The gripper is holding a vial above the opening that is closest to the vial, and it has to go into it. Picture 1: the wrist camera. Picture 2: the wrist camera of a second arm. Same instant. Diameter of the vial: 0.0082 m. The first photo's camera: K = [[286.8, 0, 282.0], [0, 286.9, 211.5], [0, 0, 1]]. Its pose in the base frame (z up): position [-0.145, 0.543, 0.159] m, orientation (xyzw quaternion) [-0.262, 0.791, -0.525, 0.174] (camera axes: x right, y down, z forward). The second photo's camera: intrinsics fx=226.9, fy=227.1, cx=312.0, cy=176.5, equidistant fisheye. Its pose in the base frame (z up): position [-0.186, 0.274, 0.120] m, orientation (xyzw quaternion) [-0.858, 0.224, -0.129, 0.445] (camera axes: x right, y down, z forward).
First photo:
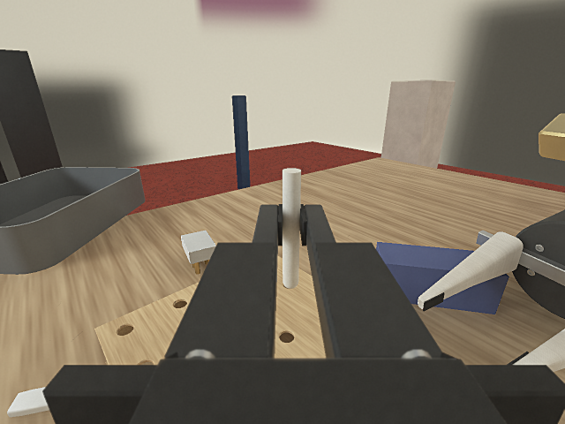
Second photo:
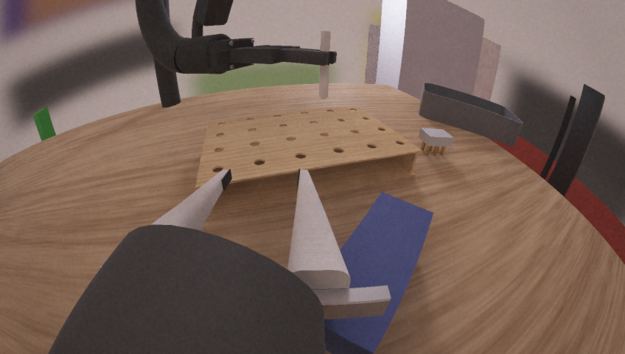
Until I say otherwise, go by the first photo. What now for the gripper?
Move the vial 1.8 mm left and 2.0 mm away from the camera. Then guide it straight in.

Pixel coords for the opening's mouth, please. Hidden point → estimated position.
(286, 336)

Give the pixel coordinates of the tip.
(290, 286)

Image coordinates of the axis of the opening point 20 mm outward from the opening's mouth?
(286, 308)

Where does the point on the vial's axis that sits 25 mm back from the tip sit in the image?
(291, 244)

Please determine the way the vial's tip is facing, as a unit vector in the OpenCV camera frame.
[0.00, 0.92, 0.39]

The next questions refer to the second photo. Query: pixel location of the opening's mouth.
(324, 134)

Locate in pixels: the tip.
(323, 99)

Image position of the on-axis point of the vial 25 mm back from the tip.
(324, 72)

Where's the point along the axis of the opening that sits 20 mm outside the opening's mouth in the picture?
(325, 115)

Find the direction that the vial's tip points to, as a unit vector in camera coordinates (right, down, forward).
[-0.02, 0.82, 0.57]

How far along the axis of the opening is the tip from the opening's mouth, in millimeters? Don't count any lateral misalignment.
35.9 mm

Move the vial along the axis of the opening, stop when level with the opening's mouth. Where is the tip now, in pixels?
(321, 134)

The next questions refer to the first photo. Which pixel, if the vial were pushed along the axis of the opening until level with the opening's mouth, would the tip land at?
(289, 339)

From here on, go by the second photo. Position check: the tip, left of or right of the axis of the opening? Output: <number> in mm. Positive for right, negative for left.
-2.6
